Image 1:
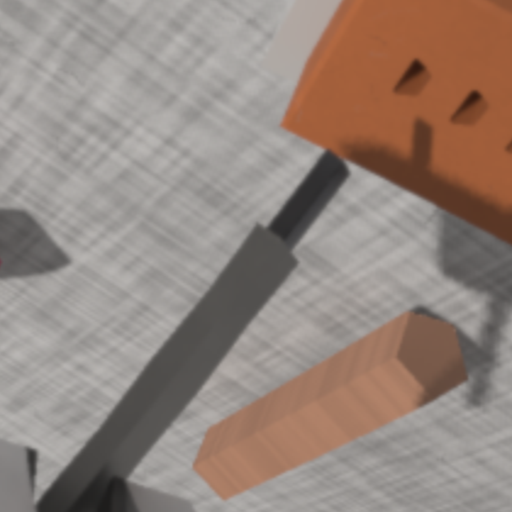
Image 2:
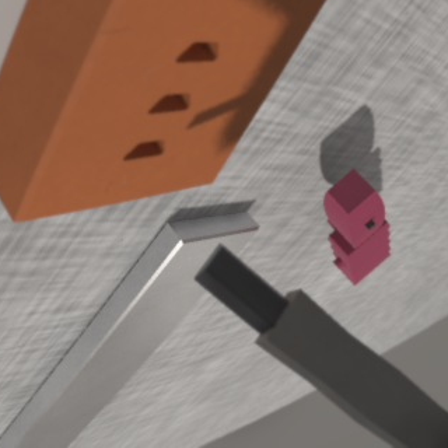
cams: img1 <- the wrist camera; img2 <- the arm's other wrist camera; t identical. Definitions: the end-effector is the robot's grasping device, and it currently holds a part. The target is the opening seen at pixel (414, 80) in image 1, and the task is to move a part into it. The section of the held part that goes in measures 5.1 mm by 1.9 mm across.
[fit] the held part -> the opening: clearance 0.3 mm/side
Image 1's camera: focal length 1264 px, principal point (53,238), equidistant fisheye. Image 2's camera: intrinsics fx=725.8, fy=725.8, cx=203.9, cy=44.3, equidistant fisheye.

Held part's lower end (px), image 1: (340,162)
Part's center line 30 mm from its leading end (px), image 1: (139,420)
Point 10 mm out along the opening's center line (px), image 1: (390,153)
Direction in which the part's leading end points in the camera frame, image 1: [0.62, -0.79, 0.00]
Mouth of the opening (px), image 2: (147,149)
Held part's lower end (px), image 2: (209,259)
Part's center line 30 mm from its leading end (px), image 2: (409,420)
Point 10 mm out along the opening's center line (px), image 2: (202,219)
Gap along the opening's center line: 12.4 mm
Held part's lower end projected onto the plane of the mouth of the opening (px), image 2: (143,173)
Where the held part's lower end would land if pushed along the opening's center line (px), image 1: (373,71)
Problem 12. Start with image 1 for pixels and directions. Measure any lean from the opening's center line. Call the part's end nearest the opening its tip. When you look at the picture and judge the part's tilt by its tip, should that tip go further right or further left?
The tip should go further left.
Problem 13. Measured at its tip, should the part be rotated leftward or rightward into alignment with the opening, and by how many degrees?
Leftward, 17°
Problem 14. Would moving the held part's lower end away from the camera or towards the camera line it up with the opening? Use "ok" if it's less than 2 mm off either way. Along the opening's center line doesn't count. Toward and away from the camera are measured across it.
ok
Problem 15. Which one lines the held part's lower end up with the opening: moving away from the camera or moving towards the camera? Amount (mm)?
Towards, 0.8 mm
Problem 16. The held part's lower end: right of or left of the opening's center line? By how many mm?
Left, 4.1 mm
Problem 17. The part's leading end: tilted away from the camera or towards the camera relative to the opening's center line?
Towards
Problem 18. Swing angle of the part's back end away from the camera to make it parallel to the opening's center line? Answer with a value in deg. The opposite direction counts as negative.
-28
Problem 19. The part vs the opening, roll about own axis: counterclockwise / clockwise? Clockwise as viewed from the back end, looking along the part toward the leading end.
Counterclockwise
